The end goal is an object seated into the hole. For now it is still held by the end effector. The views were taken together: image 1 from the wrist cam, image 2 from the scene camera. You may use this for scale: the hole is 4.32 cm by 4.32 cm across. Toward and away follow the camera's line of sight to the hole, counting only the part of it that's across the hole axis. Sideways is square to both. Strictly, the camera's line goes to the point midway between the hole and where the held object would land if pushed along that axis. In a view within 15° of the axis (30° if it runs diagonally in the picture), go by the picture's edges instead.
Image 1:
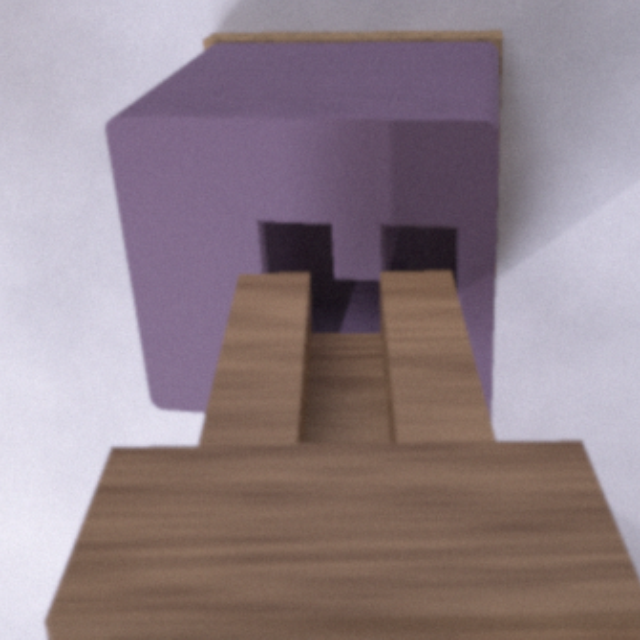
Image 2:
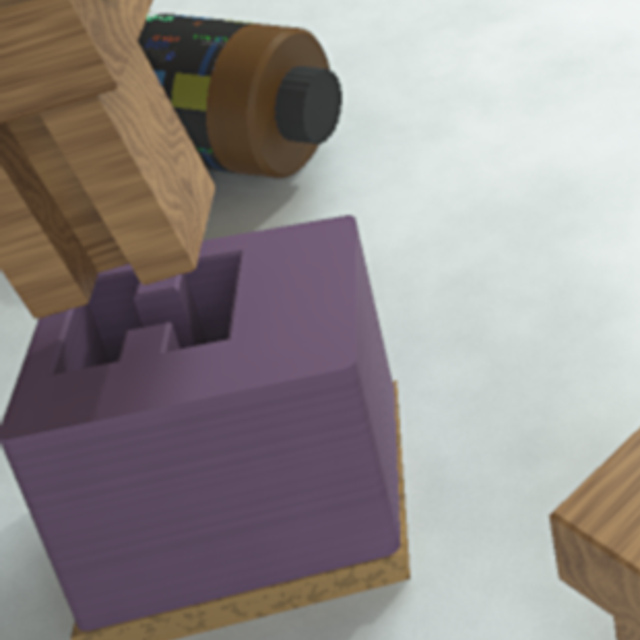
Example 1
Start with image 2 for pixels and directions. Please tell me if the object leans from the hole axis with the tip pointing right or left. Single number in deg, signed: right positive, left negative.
10.0
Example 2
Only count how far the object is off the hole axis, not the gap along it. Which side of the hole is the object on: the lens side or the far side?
the lens side
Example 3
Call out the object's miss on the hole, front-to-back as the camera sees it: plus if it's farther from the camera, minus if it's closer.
-1.2 mm
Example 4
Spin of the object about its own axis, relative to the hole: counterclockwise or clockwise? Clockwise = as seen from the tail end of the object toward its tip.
clockwise
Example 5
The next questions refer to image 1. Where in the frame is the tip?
[346, 359]
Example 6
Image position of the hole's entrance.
[361, 312]
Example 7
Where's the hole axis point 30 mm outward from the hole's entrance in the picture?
[337, 394]
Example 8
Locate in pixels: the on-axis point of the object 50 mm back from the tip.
[348, 557]
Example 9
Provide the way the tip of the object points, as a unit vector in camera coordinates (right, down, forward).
[-0.01, -0.37, 0.93]
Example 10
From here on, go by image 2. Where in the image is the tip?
[131, 252]
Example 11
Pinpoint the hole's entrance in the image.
[151, 308]
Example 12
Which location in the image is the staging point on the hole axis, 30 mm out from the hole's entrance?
[122, 219]
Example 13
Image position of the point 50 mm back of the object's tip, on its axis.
[41, 101]
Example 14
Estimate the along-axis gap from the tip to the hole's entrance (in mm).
20.1 mm
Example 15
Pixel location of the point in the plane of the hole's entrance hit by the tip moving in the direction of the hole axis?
[151, 311]
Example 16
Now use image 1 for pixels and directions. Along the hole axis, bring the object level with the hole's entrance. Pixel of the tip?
[361, 307]
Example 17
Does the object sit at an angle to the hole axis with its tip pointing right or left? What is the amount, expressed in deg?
left, 9.7°
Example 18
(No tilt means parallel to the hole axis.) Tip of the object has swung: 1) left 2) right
1
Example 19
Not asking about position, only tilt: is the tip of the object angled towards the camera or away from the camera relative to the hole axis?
away
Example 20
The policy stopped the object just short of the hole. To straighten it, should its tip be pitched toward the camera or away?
Its tip should be pitched toward the camera.
